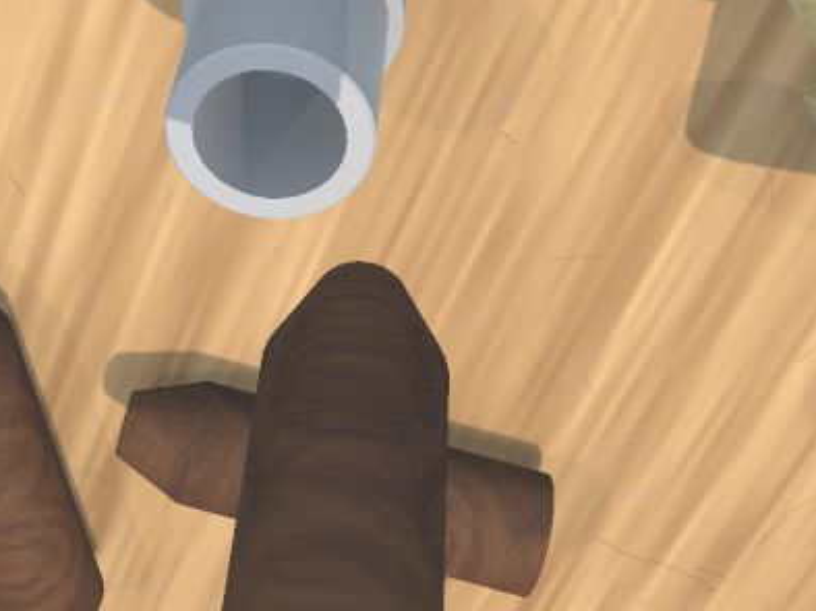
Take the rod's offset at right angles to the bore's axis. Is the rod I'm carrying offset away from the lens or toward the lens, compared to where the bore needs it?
It's offset toward the lens.

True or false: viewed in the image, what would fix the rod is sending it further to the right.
False

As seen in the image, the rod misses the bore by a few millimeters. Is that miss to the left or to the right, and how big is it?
To the right, 12 mm
